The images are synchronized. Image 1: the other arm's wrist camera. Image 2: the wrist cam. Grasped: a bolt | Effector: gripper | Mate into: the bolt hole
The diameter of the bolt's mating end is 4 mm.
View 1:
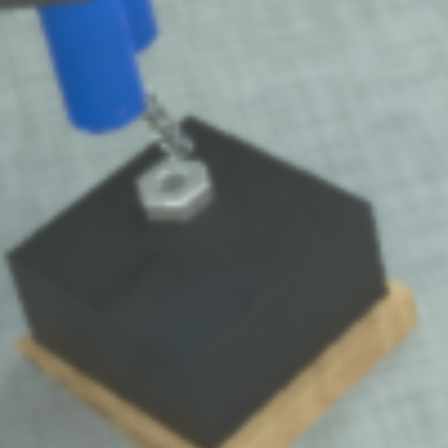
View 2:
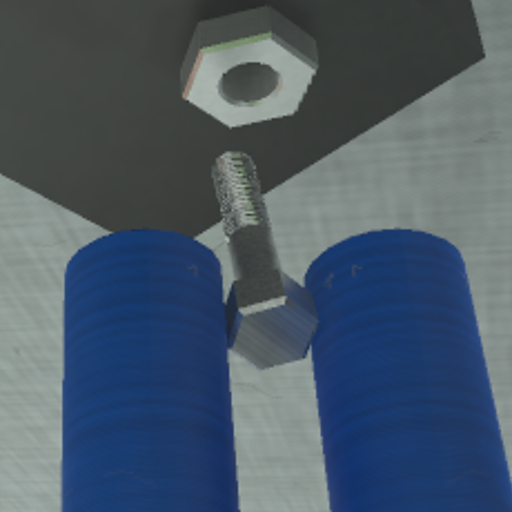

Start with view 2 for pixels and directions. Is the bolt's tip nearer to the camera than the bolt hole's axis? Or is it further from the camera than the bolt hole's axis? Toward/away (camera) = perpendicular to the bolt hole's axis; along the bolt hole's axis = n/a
Further

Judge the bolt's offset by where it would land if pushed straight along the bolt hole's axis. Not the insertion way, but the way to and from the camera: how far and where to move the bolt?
3.0 mm closer to the camera

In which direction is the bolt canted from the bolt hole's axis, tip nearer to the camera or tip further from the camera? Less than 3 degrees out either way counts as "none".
Further

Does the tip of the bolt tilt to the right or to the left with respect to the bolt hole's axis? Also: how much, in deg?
Left, 4 degrees

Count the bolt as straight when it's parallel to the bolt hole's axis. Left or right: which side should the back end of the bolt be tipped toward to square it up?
Left
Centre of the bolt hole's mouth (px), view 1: [172, 180]
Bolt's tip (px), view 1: [182, 151]
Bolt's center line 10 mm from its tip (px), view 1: [149, 108]
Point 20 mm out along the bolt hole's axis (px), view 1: [147, 86]
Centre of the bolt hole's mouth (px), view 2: [249, 85]
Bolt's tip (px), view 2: [233, 168]
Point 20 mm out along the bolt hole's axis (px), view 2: [267, 261]
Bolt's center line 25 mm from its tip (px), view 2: [272, 334]
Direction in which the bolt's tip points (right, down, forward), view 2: [-0.02, -0.56, 0.83]
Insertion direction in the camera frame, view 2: [0.00, -0.82, 0.57]
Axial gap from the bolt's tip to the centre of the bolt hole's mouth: 7.3 mm
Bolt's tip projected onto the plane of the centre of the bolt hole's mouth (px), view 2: [228, 109]
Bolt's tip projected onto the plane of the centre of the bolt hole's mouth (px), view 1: [190, 185]

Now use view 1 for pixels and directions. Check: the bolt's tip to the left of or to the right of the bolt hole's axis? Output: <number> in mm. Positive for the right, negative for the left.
2.8

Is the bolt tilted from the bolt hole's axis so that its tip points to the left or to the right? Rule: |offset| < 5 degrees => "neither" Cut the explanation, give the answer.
Right

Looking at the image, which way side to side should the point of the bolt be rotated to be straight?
Left

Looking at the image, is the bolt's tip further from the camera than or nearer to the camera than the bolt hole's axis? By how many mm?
Nearer, 2.5 mm

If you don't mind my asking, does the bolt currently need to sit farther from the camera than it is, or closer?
farther
